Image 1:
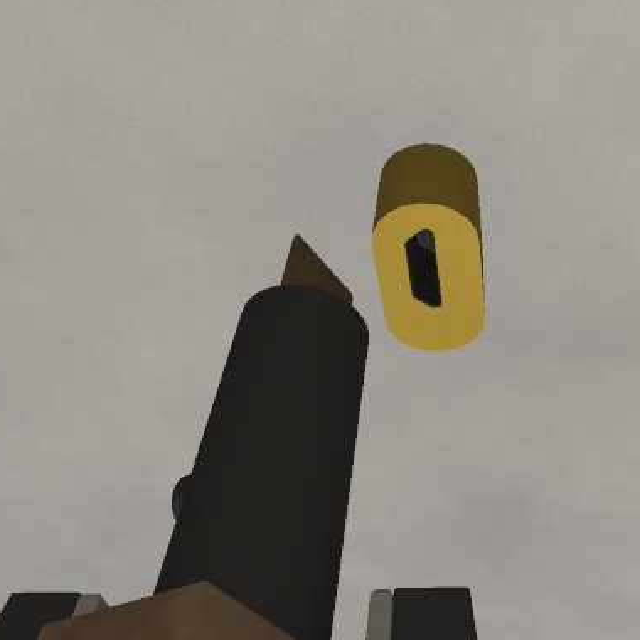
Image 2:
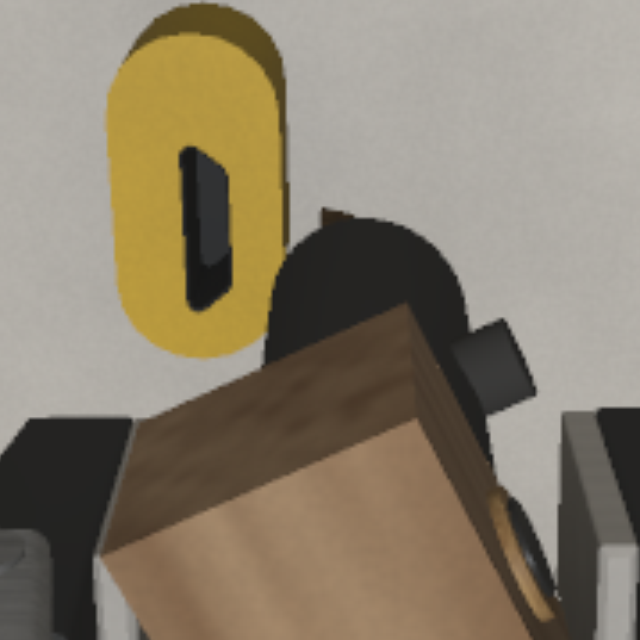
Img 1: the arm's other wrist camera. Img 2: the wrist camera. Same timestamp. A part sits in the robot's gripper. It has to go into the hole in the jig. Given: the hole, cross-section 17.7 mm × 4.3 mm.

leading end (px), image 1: (319, 267)
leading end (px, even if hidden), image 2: (367, 267)
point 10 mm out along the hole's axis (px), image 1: (420, 316)
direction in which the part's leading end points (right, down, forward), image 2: [-0.02, -0.32, 0.95]
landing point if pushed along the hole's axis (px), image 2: (367, 260)
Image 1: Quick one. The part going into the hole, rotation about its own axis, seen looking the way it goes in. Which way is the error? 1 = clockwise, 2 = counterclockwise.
2
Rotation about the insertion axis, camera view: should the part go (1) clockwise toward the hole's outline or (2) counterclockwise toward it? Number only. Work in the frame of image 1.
1
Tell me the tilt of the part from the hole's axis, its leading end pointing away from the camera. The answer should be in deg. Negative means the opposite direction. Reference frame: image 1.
0
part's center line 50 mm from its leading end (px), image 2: (373, 506)
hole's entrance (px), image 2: (206, 230)
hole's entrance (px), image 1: (423, 270)
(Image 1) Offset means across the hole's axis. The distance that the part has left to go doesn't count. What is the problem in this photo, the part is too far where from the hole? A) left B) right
A
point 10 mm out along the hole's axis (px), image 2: (197, 264)
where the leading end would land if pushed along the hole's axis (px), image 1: (321, 258)
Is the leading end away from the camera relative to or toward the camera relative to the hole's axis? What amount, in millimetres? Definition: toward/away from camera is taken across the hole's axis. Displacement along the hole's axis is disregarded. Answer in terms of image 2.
away, 1.3 mm
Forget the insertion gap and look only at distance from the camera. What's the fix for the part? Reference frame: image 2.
Move it toward the camera.
